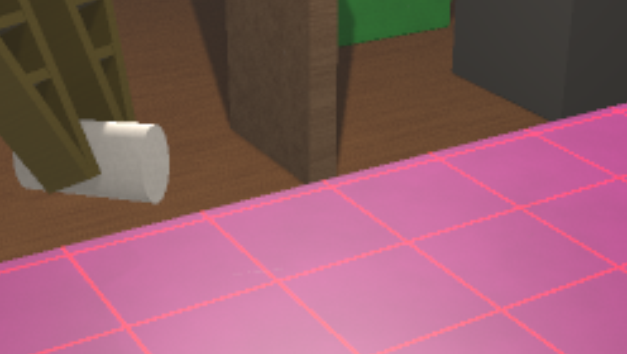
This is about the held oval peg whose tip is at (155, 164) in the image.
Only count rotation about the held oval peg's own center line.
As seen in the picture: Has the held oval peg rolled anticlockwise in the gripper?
no
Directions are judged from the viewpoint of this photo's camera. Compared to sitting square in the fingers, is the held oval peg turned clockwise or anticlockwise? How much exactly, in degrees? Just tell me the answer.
clockwise, 15 deg
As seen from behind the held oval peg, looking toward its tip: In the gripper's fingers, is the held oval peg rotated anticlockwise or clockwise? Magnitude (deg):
anticlockwise, 15 deg
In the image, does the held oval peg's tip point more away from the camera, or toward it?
toward
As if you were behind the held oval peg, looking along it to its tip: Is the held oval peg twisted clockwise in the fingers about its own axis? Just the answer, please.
no
